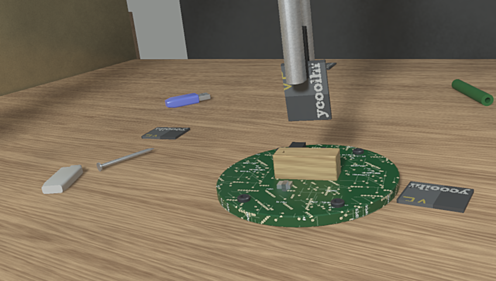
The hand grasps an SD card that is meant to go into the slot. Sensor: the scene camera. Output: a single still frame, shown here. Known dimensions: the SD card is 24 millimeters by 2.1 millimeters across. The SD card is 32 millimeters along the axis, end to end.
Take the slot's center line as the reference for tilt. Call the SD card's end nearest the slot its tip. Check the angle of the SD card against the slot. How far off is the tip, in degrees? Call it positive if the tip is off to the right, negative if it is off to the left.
+3°
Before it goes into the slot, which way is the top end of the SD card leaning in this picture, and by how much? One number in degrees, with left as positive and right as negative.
3°
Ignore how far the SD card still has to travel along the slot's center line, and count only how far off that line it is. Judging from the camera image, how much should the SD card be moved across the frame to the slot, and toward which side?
3.4 mm toward the left
